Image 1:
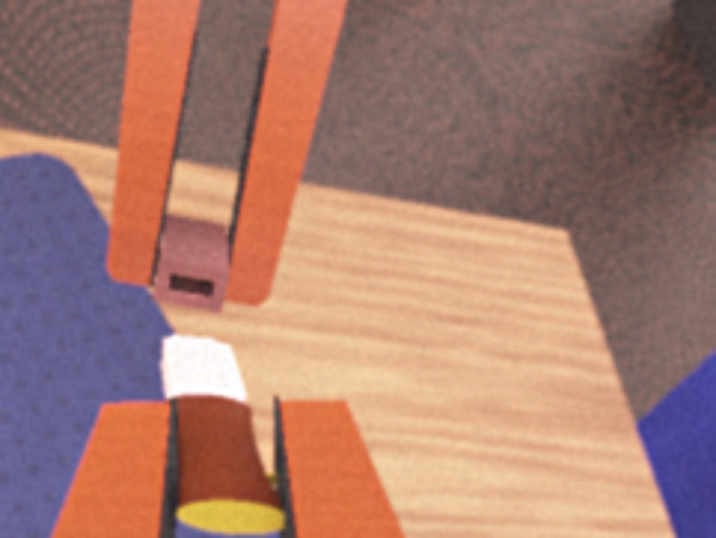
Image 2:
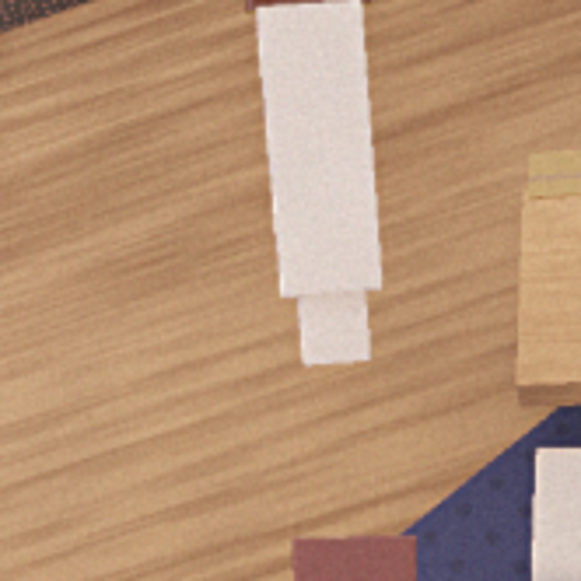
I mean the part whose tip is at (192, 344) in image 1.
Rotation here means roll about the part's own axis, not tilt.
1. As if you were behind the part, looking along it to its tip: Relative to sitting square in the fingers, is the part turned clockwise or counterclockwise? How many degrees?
Clockwise, 8 degrees
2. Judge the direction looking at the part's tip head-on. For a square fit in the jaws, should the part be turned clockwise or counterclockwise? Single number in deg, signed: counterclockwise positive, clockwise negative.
-8
